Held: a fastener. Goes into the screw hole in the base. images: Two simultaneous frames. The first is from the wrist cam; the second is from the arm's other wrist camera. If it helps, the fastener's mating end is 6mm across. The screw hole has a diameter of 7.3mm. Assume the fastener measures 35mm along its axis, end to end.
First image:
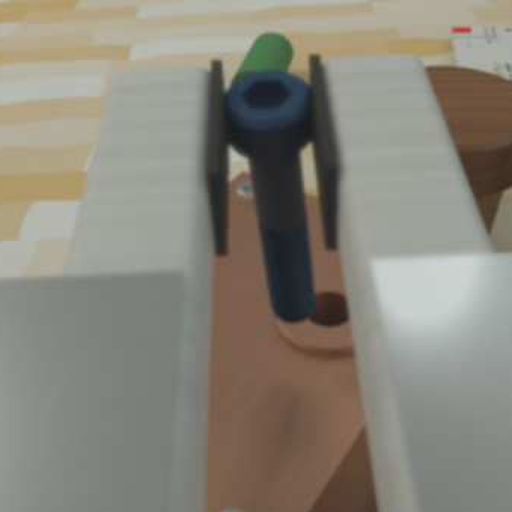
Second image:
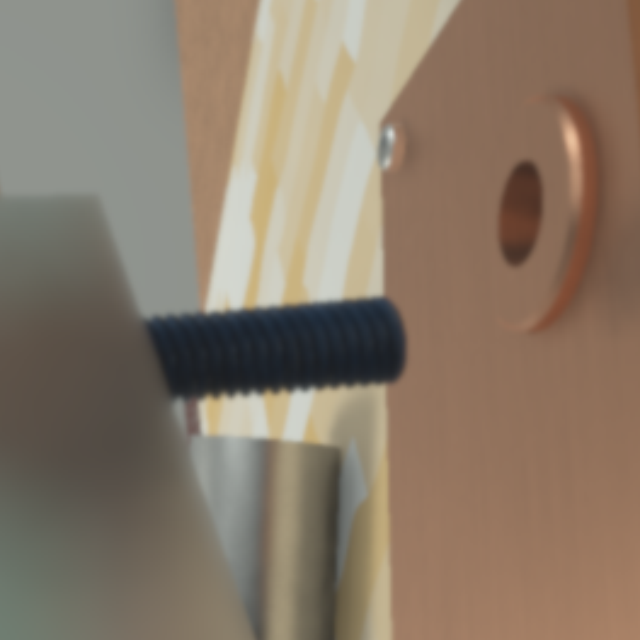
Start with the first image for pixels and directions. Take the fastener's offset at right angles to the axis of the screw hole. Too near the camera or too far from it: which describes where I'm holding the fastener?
Too near the camera.

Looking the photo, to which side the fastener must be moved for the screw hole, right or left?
Right

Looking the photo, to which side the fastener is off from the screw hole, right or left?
Left

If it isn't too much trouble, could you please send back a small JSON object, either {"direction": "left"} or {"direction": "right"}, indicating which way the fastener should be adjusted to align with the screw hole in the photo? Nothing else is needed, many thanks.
{"direction": "right"}

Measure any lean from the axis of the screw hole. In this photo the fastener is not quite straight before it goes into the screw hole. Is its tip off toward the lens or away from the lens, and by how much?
Away from the lens, 12°

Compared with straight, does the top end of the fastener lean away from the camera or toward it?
toward

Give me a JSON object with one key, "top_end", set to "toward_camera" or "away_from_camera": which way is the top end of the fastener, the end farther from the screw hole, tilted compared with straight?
{"top_end": "toward_camera"}

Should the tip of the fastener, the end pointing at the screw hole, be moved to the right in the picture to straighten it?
No

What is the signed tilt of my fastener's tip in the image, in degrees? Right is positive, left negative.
2°
